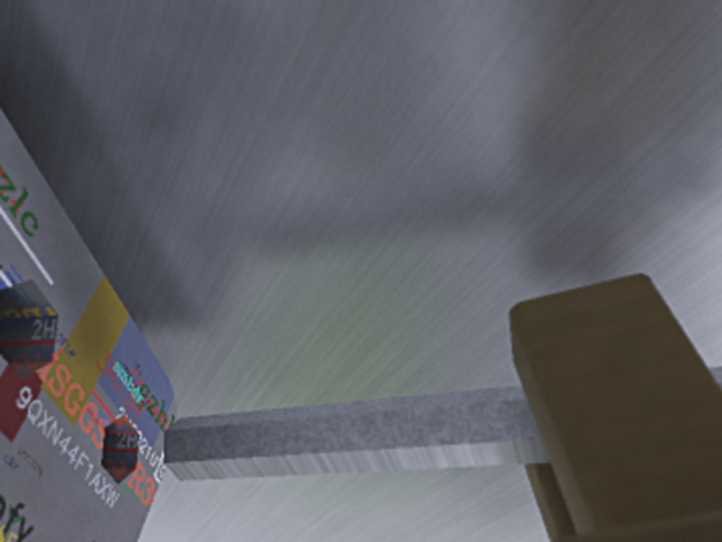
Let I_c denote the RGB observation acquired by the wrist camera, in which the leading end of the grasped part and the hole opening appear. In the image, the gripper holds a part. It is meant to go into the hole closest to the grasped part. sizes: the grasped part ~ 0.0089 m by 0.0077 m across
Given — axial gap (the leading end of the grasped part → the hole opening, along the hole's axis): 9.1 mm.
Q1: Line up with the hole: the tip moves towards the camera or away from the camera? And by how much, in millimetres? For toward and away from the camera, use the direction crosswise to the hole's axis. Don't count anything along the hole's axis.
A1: 0.5 mm towards
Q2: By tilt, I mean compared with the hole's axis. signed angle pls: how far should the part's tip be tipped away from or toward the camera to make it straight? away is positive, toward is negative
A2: -2.5°
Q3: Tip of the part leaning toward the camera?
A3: No
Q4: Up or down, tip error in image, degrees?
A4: Down 4.7°
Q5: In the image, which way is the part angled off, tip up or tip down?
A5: Tip down
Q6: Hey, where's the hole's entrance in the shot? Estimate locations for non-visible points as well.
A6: (121,448)
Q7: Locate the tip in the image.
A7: (177,449)
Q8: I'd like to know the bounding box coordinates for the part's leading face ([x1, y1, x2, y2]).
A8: [162, 419, 192, 479]
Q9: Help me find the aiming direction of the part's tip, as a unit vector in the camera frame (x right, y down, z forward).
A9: [-0.90, 0.11, 0.42]
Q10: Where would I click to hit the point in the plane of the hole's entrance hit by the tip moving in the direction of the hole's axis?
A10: (123,447)
